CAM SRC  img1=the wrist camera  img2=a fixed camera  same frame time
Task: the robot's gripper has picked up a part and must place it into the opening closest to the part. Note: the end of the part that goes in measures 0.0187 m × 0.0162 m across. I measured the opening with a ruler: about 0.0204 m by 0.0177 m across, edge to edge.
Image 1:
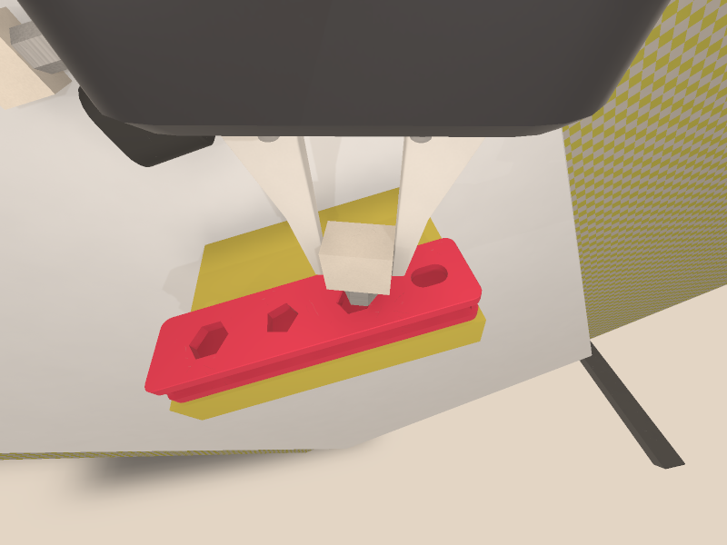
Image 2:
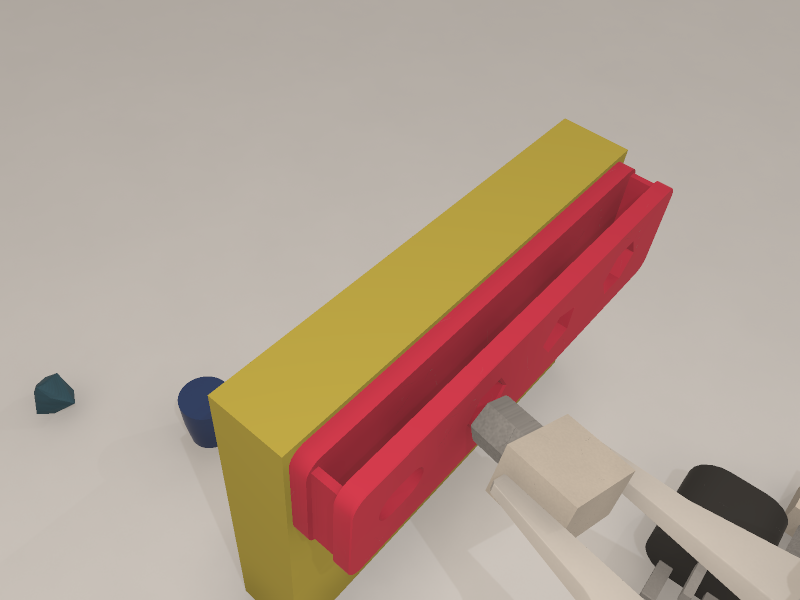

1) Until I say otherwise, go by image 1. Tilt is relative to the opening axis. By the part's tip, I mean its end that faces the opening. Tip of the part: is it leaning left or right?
Left.

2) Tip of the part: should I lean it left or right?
Right.

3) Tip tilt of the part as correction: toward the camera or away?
As correction, the tip should be tilted 5° toward the camera.

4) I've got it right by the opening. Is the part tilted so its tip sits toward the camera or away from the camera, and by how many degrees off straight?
Tip away from the camera, 5°

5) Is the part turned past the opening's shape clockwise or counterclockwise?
clockwise

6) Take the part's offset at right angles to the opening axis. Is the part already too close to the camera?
Yes

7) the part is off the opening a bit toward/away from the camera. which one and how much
toward, 1.9 mm
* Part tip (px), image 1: (361, 293)
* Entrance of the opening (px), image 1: (354, 297)
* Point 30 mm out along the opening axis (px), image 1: (341, 264)
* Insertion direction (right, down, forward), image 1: [0.19, 0.60, 0.78]
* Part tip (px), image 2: (488, 416)
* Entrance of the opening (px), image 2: (487, 404)
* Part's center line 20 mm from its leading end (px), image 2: (533, 457)
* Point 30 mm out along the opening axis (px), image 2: (563, 458)
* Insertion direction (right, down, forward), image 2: [-0.76, -0.51, 0.40]
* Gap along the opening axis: 3.5 mm
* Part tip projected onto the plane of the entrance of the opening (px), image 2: (480, 410)
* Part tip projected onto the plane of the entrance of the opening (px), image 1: (362, 296)
